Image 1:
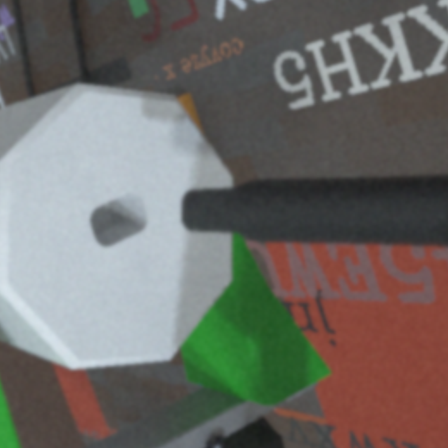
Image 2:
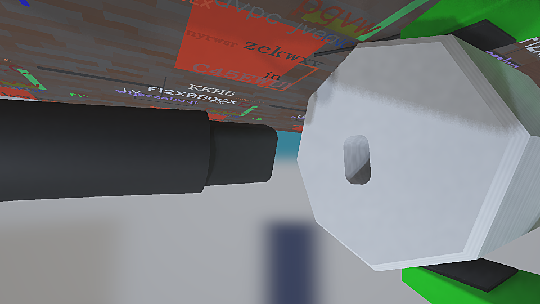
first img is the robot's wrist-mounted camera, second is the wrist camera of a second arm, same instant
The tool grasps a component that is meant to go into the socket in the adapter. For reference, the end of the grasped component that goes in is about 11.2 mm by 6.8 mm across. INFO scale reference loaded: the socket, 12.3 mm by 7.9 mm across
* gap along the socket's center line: 25.4 mm
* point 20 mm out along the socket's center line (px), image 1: [182, 220]

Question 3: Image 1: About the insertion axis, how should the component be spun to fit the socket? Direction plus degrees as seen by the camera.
CCW 23°

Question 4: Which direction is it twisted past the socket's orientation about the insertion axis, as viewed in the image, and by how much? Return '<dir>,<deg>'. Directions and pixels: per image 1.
clockwise,23
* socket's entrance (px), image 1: [119, 219]

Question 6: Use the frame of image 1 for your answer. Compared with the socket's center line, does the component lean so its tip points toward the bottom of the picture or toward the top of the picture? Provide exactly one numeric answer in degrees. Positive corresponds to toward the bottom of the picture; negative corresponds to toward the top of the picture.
0
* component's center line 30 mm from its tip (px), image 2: [80, 152]
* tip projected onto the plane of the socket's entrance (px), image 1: [124, 211]

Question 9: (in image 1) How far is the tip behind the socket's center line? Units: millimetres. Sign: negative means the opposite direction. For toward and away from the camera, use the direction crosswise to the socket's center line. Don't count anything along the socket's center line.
1.1

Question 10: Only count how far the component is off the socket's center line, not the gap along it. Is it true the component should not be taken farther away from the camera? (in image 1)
Yes
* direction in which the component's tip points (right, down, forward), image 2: [0.86, 0.01, 0.51]
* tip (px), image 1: [208, 210]
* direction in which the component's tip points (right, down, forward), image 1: [-0.48, 0.01, 0.88]
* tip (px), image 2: [266, 153]
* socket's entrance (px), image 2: [356, 159]
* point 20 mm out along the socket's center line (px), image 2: [291, 160]
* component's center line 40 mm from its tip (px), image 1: [431, 210]
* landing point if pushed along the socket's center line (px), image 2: [352, 153]
